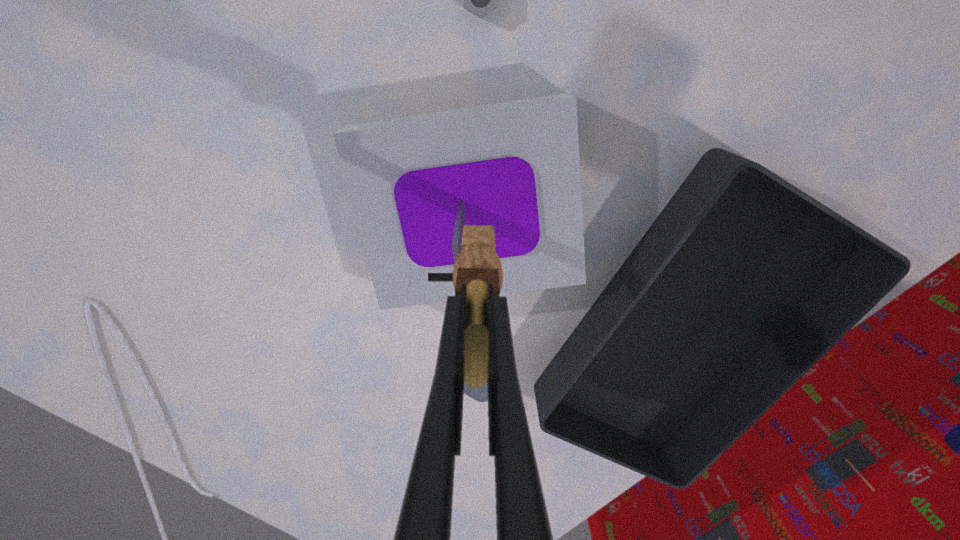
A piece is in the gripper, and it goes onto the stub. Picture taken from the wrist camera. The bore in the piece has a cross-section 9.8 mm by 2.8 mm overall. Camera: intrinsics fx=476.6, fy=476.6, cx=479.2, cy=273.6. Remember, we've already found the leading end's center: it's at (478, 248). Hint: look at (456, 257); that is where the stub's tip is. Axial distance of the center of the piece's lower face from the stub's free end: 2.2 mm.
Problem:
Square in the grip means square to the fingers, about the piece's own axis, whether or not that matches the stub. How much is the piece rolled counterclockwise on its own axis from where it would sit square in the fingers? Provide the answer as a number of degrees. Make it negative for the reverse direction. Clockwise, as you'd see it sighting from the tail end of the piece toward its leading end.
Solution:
0
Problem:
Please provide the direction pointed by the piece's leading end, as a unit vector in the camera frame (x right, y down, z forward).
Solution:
[0.01, -0.46, 0.89]
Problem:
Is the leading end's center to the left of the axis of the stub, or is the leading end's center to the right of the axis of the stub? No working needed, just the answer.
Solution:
Right
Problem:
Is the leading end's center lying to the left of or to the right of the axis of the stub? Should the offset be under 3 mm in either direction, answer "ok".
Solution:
Right
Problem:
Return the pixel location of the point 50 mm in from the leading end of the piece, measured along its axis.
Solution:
(476, 320)
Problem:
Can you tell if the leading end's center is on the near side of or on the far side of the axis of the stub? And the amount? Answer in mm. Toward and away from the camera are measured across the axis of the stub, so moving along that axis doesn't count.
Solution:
Near side, 5.2 mm
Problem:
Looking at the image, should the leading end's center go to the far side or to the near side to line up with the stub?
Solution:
Far side
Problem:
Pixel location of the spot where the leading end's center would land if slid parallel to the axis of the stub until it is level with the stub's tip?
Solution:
(478, 246)
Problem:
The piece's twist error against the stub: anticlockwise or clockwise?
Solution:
The twist error is clockwise.
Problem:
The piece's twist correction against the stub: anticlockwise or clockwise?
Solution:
The twist correction is anticlockwise.
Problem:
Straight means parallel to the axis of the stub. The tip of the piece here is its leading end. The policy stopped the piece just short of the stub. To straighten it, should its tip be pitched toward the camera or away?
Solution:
Its tip should be pitched away from the camera.
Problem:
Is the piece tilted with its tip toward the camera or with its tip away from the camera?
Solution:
It's tilted 2° with its tip toward the camera.
